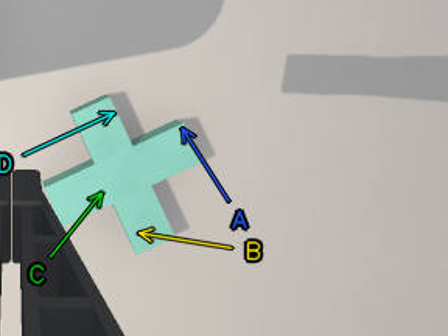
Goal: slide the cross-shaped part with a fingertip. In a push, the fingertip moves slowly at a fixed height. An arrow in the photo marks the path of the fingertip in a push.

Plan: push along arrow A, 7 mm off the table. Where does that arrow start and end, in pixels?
From (228, 201) to (182, 129)

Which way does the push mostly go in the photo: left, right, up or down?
up

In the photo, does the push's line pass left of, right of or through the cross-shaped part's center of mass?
Right of it

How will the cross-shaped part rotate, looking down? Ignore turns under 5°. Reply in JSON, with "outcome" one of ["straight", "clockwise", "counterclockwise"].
{"outcome": "counterclockwise"}
